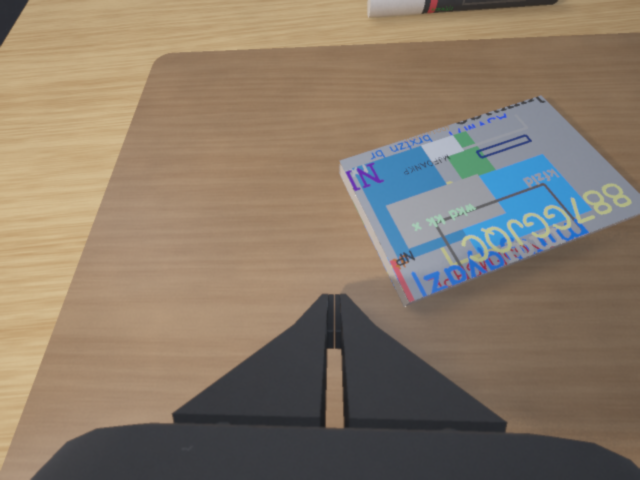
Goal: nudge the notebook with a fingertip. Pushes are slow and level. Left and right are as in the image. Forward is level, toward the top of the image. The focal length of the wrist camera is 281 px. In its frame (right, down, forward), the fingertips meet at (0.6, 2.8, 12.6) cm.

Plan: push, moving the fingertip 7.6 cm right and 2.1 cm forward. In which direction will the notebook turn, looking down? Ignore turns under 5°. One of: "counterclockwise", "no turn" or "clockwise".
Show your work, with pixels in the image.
The push goes from (334, 301) to (495, 255).
In the image, it goes mostly right.
The center of mass is at (480, 188).
The push's line passes below the center of mass.
Pushing right, below the center of mass, turns it counterclockwise.
Answer: counterclockwise
